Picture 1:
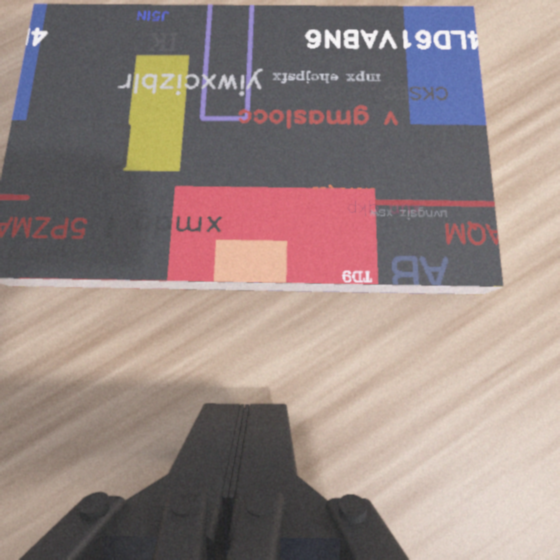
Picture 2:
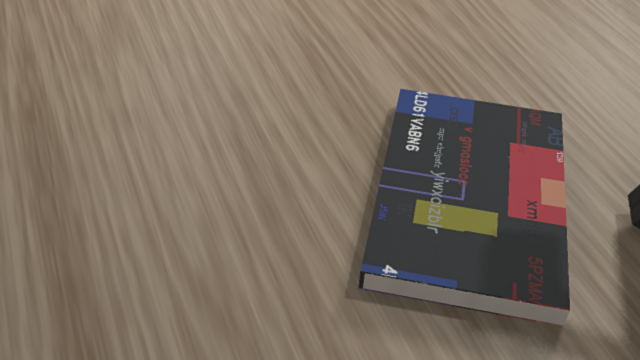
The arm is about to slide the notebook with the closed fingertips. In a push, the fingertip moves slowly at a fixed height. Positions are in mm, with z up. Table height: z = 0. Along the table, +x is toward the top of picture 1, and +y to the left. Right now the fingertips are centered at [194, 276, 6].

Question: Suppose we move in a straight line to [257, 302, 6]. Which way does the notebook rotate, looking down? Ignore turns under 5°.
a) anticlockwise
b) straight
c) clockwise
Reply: c
